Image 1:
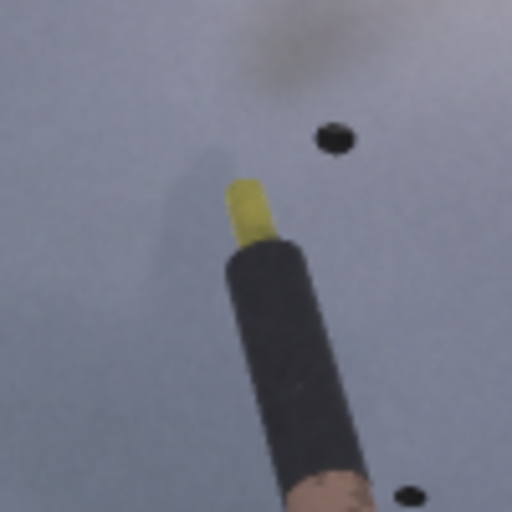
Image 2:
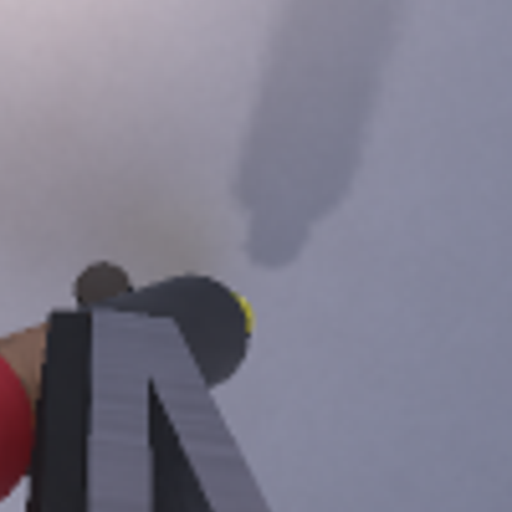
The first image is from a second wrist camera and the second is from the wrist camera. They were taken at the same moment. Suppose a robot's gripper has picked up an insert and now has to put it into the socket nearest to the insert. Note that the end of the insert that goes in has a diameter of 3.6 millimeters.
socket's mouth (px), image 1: [335, 139]
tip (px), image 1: [243, 191]
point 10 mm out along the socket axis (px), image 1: [326, 210]
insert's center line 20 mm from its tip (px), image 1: [291, 363]
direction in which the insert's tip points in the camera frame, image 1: [-0.18, -0.83, 0.53]
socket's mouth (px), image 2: [103, 290]
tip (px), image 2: [226, 318]
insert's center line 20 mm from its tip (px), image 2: [146, 351]
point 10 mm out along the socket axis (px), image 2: [109, 320]
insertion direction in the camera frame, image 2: [0.10, -0.22, 0.97]
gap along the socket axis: 8 mm
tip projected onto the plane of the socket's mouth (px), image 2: [216, 293]
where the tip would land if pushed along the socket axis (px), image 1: [254, 134]
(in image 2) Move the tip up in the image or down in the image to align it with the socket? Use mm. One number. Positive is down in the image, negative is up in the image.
0
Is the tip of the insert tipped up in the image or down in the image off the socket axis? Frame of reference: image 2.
down
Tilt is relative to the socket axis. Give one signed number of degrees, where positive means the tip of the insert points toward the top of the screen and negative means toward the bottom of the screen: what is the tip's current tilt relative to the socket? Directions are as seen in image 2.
-6
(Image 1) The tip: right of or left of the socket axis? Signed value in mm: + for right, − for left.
-8
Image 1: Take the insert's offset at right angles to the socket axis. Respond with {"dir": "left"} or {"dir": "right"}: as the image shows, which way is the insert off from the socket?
{"dir": "left"}
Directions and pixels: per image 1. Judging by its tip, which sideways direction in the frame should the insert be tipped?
Right
